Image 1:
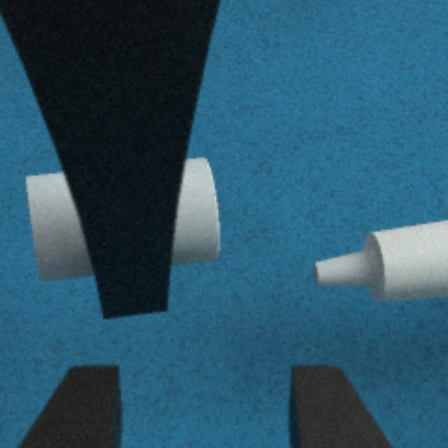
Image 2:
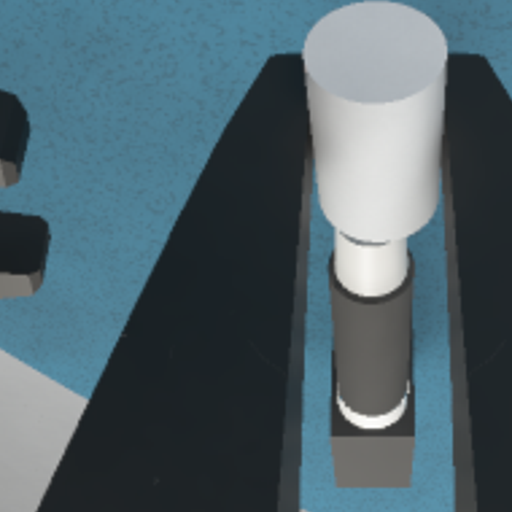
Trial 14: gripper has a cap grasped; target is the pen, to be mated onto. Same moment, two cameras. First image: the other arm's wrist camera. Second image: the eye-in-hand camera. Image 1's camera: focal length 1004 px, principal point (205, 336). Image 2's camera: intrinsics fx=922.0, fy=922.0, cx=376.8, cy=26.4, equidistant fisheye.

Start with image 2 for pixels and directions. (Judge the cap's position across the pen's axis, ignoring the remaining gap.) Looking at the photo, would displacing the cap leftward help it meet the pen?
Yes
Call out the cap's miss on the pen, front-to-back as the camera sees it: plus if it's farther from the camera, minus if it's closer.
-16.4 mm
